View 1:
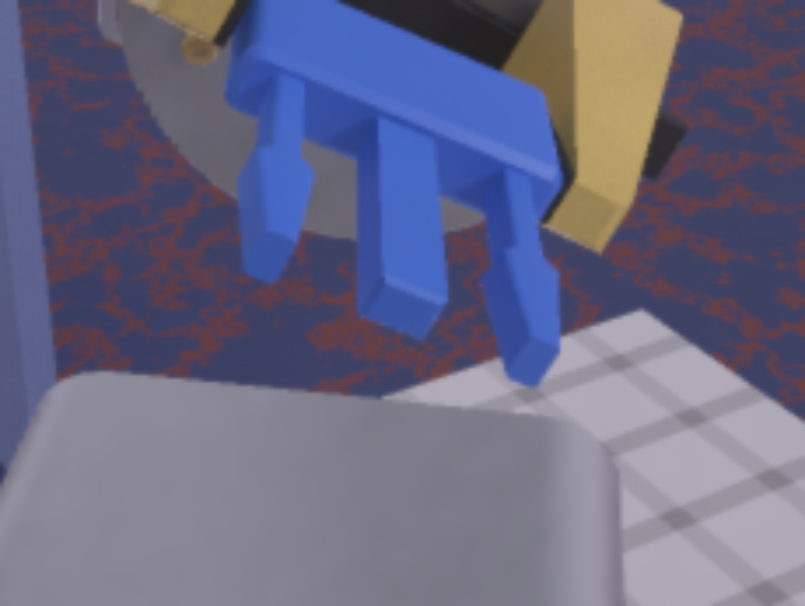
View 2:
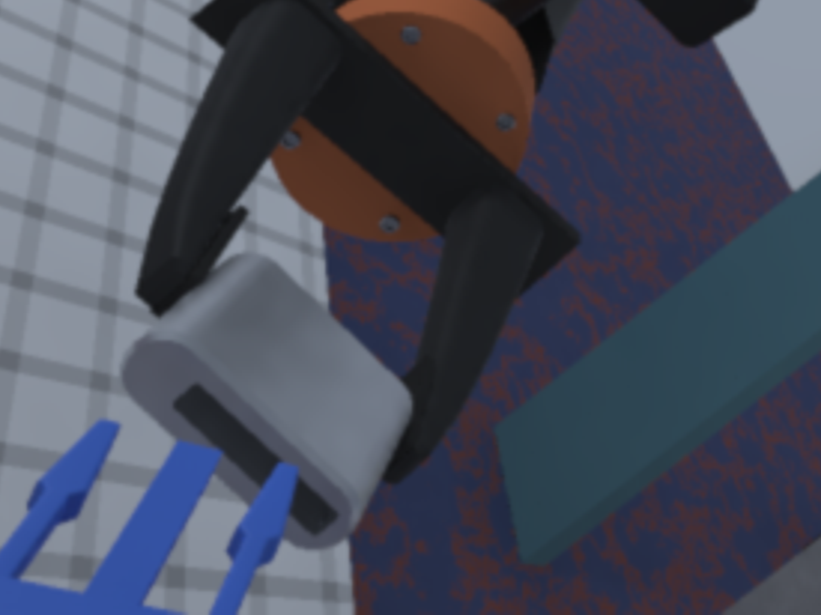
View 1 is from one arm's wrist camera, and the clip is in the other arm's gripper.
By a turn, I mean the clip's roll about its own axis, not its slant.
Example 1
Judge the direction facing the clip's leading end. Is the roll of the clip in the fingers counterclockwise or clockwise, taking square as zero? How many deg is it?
3.1° counterclockwise
